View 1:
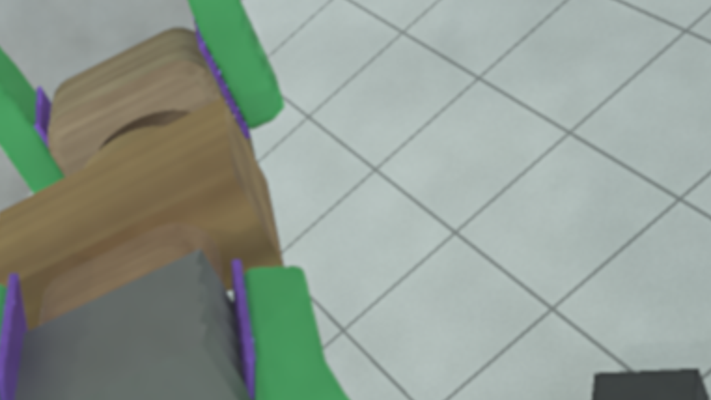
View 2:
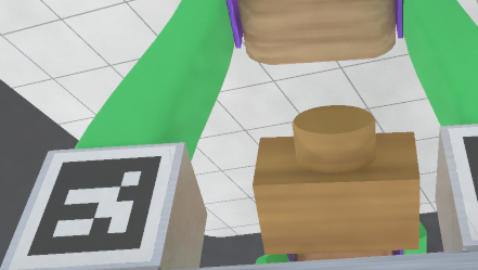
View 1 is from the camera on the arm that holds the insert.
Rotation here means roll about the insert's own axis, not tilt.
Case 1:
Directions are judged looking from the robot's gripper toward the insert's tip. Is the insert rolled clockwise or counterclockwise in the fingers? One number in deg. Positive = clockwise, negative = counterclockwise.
-25
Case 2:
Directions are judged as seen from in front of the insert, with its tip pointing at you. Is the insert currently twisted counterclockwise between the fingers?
no
